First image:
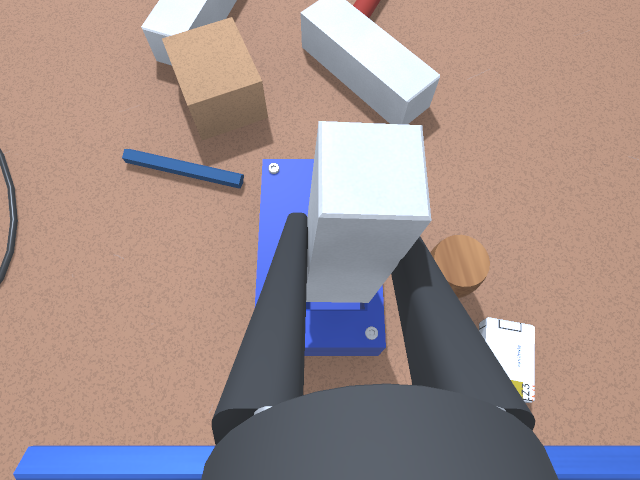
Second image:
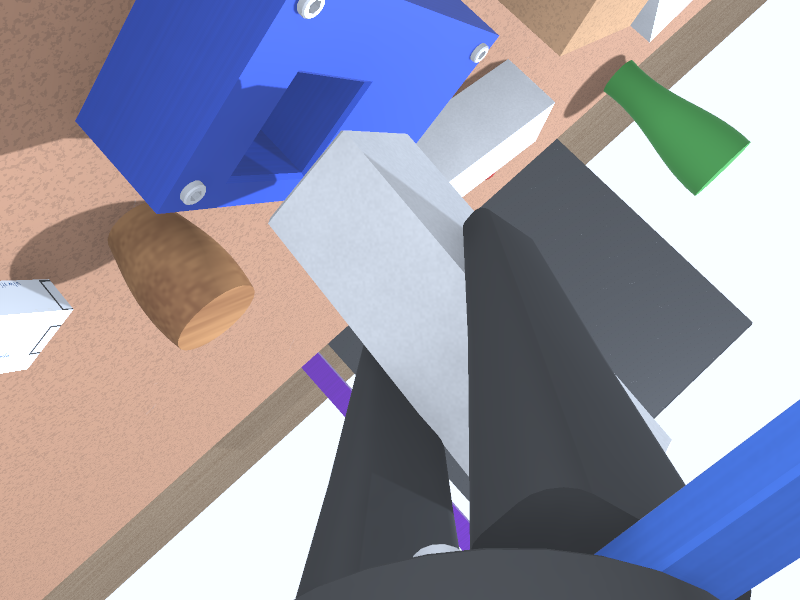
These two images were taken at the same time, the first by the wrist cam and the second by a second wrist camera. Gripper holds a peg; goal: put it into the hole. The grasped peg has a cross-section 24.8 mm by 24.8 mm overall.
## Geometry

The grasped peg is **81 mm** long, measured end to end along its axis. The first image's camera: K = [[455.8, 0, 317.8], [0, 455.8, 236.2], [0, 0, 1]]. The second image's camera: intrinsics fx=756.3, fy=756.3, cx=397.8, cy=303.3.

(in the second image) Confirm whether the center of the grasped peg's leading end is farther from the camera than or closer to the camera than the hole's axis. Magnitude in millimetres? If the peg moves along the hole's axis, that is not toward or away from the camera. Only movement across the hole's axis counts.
closer, 0.6 mm

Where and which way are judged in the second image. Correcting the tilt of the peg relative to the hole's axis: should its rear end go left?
no

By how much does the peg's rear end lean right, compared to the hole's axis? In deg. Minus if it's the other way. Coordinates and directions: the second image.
-4

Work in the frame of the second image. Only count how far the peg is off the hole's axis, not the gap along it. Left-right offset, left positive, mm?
0.9 mm

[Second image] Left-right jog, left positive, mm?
-0.9 mm

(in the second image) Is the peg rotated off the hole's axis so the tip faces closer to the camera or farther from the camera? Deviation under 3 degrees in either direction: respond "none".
none
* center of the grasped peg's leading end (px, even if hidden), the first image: [335, 271]
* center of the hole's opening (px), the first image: [333, 278]
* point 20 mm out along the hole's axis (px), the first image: [334, 263]
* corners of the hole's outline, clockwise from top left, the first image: [303, 249], [362, 249], [365, 308], [302, 308]
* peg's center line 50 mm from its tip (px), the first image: [353, 221]
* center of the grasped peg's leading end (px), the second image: [337, 174]
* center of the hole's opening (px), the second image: [301, 130]
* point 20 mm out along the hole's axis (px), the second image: [366, 197]
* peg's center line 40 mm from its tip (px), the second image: [464, 327]
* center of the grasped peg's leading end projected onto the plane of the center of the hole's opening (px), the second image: [297, 132]
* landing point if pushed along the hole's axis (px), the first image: [334, 280]

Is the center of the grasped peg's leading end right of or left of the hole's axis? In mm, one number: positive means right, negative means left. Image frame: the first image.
0.7

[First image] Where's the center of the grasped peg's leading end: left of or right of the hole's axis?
right
